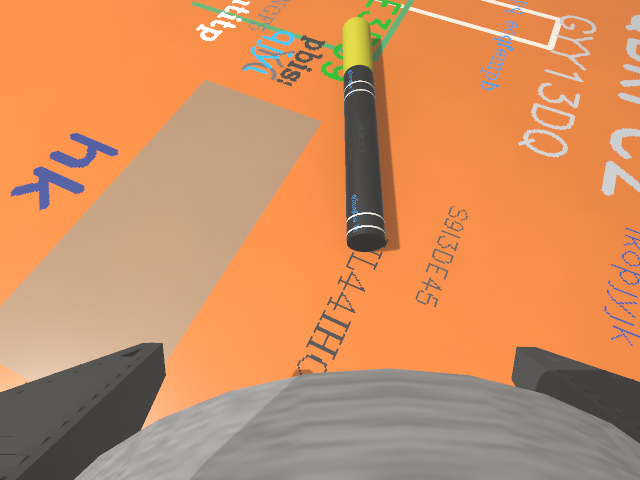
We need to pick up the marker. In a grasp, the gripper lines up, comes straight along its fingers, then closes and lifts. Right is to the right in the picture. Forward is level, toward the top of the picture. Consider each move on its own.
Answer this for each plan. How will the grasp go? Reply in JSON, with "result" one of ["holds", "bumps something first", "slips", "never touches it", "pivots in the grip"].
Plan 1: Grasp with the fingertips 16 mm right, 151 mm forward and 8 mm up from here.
{"result": "never touches it"}
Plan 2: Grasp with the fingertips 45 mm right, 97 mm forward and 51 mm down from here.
{"result": "bumps something first"}
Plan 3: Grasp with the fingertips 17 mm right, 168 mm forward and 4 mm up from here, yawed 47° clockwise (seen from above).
{"result": "never touches it"}
